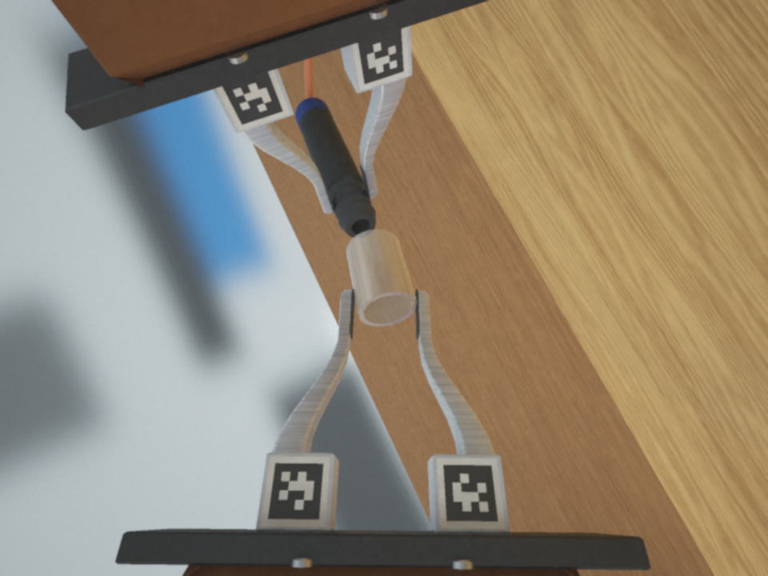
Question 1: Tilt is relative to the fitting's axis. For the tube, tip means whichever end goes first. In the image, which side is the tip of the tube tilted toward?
Right
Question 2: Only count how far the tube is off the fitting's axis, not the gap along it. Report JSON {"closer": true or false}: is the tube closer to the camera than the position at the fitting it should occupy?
{"closer": true}
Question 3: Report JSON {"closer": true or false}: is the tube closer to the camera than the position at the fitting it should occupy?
{"closer": true}
